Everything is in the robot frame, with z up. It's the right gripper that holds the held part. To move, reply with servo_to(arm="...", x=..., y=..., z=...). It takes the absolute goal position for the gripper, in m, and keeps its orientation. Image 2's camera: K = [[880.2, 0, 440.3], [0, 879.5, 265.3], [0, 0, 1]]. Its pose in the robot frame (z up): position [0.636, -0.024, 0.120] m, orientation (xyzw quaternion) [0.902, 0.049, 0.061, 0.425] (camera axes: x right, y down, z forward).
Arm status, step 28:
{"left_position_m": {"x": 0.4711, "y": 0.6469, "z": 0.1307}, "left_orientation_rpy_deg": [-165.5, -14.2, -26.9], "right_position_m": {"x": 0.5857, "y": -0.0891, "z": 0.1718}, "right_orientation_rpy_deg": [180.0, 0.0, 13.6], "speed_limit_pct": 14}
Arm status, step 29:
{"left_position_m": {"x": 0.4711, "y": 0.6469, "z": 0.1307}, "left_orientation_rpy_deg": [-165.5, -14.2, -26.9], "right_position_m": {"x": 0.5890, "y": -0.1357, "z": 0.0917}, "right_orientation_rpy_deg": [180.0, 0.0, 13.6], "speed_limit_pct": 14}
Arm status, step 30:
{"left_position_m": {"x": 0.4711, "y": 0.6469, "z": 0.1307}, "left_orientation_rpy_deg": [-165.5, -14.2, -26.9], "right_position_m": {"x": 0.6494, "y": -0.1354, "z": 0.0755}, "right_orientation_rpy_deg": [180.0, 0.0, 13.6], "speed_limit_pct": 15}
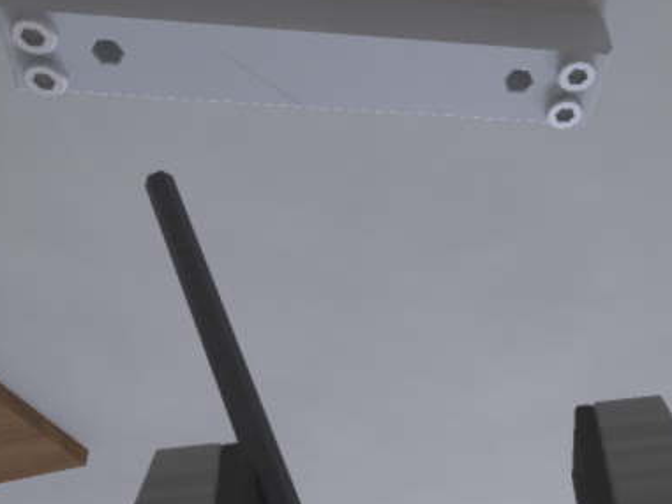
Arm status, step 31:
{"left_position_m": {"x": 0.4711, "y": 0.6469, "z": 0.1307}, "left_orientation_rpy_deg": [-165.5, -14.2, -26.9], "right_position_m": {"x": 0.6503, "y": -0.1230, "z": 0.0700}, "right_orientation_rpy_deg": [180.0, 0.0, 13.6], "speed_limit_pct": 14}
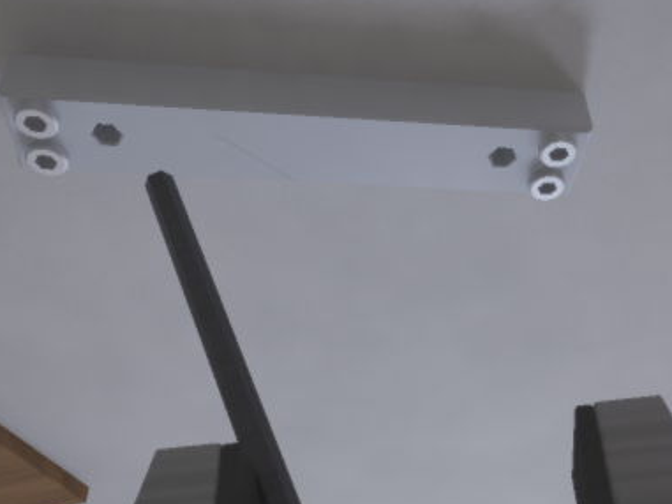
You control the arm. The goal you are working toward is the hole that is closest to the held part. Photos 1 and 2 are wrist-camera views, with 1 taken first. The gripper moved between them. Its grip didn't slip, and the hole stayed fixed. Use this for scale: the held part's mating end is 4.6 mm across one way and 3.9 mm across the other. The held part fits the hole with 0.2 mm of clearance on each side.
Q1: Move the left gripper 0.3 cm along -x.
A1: servo_to(arm="left", x=0.4681, y=0.6469, z=0.1307)

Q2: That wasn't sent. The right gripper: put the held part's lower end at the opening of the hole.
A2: servo_to(arm="right", x=0.6409, y=-0.1231, z=0.0604)

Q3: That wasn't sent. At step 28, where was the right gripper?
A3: {"x": 0.5857, "y": -0.0891, "z": 0.1718}
